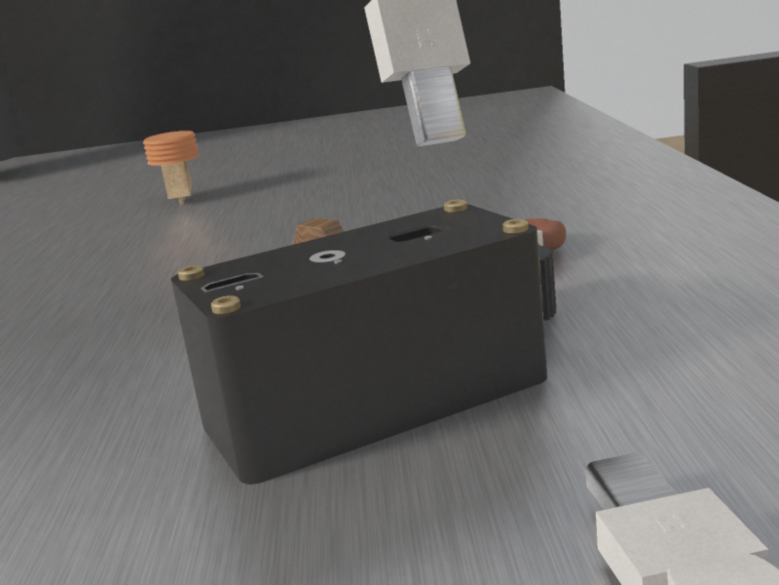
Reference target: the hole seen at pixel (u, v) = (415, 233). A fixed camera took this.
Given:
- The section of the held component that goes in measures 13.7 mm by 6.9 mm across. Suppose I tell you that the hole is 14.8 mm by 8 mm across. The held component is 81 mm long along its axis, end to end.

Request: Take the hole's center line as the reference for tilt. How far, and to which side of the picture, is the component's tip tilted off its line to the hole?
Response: 6.5° to the right
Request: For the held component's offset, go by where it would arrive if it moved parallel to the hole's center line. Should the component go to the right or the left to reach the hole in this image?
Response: The left
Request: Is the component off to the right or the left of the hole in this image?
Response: The right
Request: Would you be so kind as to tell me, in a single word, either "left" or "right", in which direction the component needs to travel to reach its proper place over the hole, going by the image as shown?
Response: left
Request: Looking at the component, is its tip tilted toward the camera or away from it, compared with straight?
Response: toward
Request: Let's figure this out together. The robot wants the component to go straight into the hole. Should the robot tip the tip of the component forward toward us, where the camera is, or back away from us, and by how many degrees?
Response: Back away from us, 19.4 degrees.
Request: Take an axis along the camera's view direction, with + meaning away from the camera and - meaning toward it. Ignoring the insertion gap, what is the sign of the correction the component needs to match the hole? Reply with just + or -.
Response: -
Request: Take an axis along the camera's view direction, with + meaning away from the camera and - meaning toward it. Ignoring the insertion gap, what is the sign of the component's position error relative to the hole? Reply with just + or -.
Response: +
